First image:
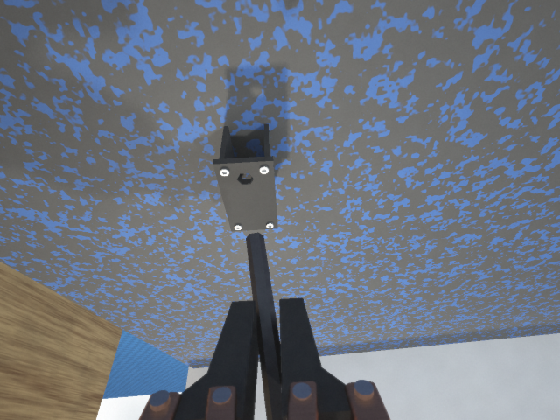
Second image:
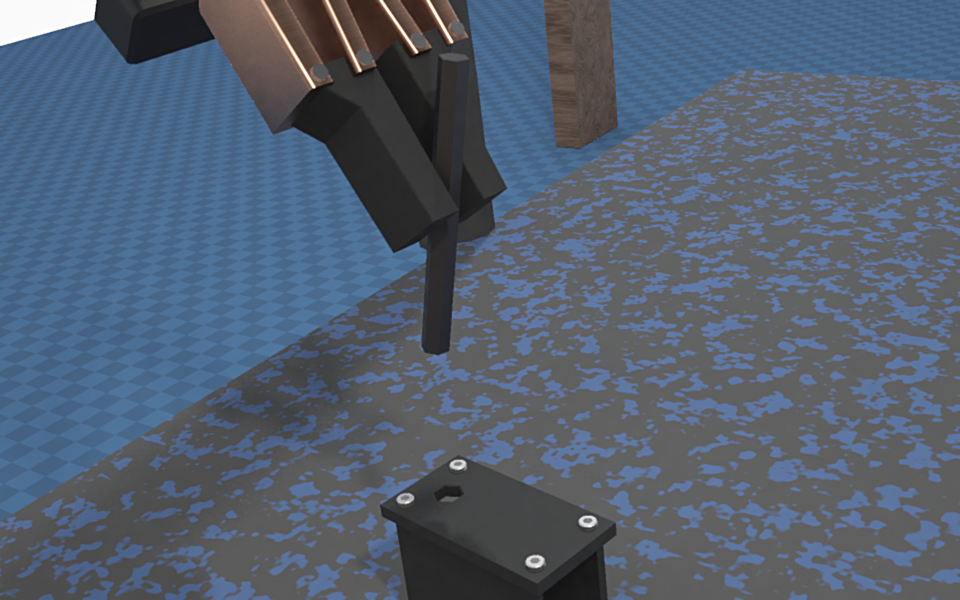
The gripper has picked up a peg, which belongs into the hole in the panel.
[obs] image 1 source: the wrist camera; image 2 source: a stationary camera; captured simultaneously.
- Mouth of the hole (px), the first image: (245, 179)
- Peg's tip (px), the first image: (254, 236)
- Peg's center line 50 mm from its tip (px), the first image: (270, 351)
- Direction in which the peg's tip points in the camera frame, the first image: [-0.16, -0.83, 0.53]
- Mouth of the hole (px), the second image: (448, 492)
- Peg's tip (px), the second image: (435, 348)
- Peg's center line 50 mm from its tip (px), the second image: (445, 185)
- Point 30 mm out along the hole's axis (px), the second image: (435, 405)
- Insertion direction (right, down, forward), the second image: [0.11, 0.91, 0.41]
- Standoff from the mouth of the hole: 44.3 mm
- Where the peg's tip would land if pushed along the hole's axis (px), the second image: (453, 478)
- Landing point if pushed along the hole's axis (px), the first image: (255, 172)

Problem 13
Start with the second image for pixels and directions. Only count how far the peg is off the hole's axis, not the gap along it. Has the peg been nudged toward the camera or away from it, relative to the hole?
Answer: Away from it

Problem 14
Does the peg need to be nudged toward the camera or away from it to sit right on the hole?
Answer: Toward it

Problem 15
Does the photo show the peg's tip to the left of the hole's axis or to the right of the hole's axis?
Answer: Right

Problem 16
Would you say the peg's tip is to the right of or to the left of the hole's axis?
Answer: Right

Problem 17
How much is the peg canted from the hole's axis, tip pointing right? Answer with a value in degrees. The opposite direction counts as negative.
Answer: -10

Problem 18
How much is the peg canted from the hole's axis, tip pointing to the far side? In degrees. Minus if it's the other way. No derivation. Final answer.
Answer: 2

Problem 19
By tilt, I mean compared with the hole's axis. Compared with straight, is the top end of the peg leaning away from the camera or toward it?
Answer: Toward

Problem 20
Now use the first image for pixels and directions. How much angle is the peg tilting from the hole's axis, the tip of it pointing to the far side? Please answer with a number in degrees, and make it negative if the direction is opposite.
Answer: -7

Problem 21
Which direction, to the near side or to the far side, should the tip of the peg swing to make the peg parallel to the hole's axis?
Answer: Far side

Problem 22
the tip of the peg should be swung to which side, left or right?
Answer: right

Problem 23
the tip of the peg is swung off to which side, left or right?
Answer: left

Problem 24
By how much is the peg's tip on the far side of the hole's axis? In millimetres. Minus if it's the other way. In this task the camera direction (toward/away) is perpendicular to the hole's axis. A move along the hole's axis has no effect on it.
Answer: -5.2
